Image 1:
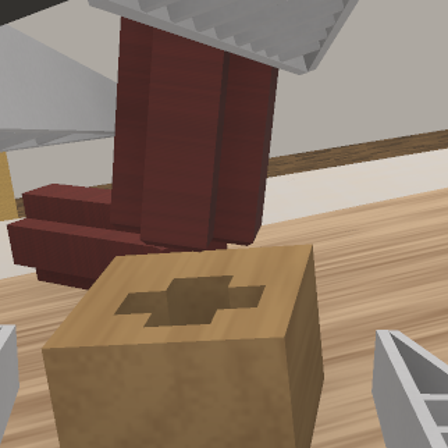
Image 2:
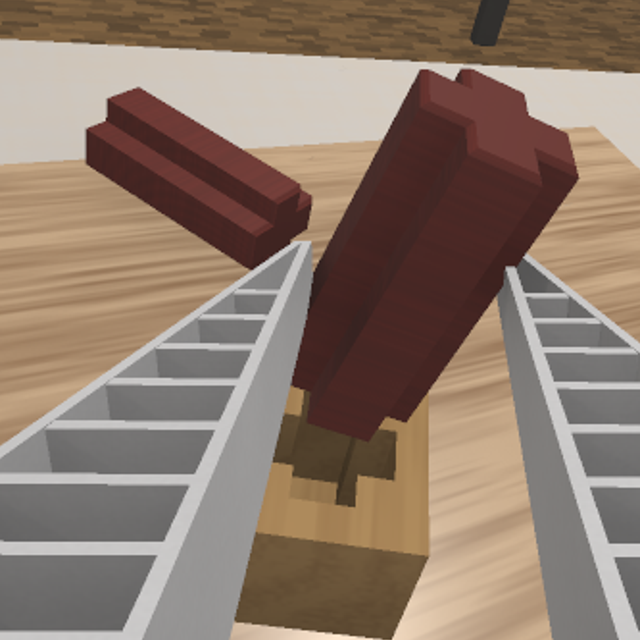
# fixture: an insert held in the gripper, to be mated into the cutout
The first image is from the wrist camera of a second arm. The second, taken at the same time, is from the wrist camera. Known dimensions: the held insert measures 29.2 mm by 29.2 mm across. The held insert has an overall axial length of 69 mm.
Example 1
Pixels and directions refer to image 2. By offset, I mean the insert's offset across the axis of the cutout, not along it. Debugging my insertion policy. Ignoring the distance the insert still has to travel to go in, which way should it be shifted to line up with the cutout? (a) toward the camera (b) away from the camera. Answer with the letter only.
a

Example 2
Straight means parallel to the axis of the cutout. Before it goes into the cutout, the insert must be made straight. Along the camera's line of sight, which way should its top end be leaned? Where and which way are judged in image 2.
Toward the camera

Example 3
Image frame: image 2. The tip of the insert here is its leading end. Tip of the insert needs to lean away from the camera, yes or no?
Yes

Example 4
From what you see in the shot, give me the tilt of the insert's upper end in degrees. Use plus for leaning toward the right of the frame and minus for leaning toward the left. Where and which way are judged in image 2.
12°

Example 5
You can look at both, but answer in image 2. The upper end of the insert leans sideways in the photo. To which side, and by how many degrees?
Right, 12°
